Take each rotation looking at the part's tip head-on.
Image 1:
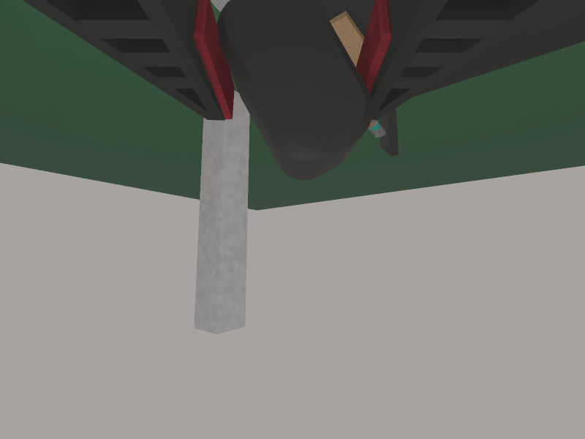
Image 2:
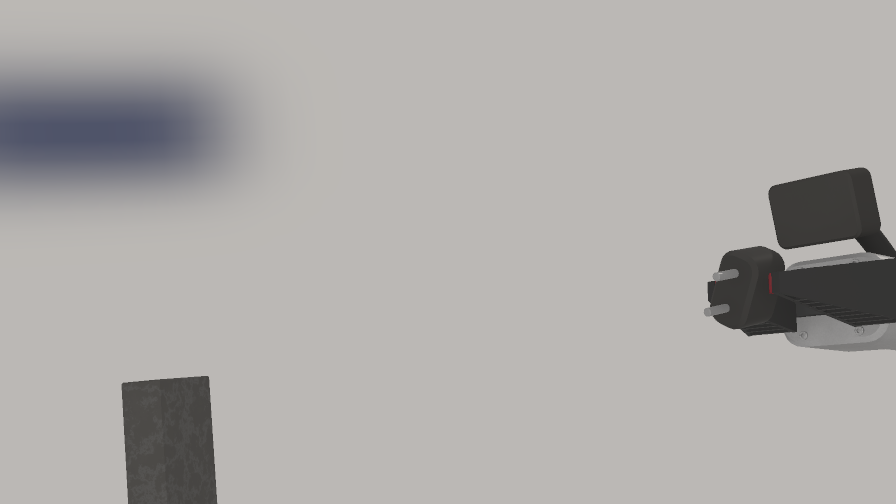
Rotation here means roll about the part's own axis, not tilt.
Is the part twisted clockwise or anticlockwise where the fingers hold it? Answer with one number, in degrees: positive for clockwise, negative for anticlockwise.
28.9
